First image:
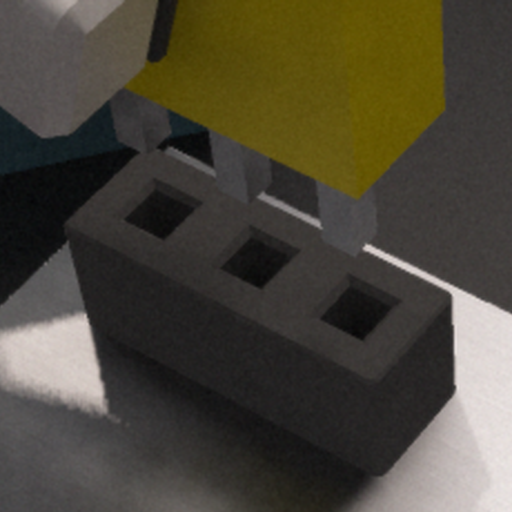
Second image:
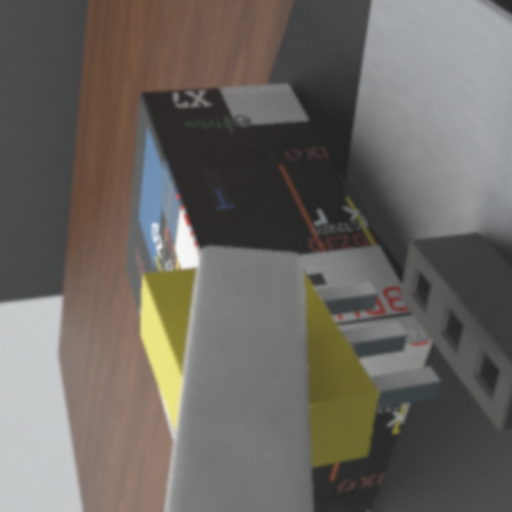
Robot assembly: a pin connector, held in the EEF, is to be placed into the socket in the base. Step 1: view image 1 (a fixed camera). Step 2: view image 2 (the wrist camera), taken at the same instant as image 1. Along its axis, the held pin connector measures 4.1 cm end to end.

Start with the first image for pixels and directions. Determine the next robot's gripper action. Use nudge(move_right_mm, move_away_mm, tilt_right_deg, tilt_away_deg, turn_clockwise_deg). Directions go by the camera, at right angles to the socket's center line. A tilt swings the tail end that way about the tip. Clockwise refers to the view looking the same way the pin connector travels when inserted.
nudge(-0.1, 0.1, 0, 0, 0)

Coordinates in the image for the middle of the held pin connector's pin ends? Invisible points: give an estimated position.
(245, 185)

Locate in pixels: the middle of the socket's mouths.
(255, 257)

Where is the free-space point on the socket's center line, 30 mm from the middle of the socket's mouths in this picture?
(218, 14)

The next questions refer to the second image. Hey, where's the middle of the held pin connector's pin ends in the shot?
(401, 336)

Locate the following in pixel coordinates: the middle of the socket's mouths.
(451, 328)

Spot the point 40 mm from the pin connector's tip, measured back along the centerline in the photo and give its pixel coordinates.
(175, 371)

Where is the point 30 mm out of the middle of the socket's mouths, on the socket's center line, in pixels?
(292, 353)

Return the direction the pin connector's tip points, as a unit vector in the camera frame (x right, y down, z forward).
[0.94, -0.07, 0.34]

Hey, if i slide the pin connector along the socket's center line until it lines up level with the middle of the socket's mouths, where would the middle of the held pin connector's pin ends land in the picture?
(450, 328)

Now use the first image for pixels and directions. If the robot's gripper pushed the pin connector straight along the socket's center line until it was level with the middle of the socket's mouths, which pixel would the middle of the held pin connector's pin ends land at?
(256, 258)
